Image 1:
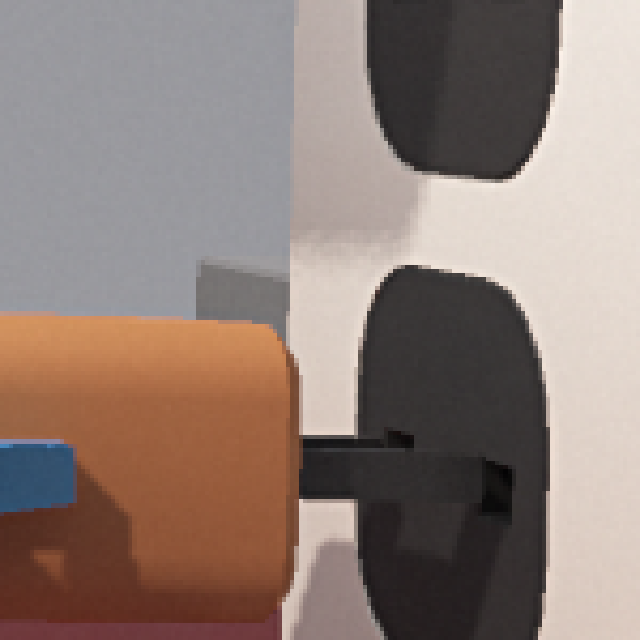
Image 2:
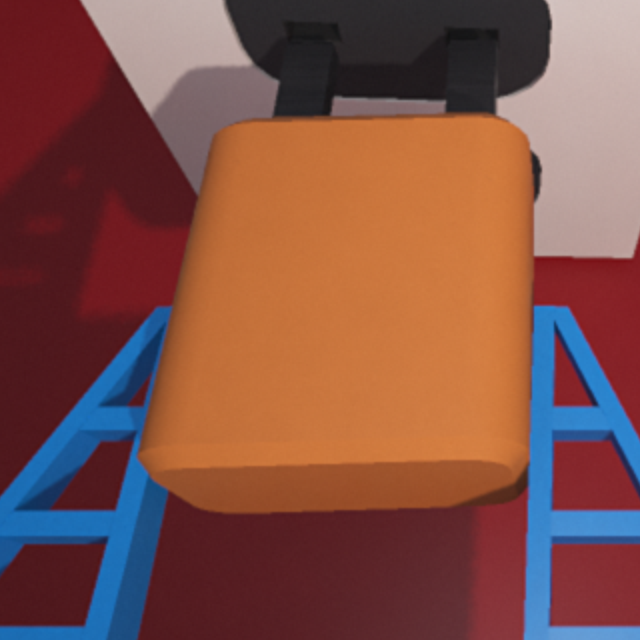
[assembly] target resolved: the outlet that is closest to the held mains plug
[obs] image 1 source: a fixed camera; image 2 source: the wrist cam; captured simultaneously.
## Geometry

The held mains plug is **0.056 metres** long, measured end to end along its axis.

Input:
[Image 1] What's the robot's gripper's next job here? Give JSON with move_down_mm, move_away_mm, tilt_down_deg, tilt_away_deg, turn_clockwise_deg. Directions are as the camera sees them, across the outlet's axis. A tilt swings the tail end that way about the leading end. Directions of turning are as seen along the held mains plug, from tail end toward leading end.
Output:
{"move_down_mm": 0.7, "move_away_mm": 0.6, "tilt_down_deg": 2, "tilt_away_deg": 2, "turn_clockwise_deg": 4}
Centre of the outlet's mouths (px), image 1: x=444, y=476
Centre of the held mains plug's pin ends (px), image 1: x=420, y=468
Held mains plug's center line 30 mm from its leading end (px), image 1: x=84, y=462
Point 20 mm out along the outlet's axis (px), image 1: x=221, y=479
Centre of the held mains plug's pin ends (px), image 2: x=394, y=47
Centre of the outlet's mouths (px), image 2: x=392, y=36
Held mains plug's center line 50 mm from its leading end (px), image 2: x=352, y=427
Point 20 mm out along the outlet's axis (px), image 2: x=375, y=164
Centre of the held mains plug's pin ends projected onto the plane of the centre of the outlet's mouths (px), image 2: x=396, y=32
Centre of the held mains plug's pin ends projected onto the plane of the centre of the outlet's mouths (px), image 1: x=447, y=468
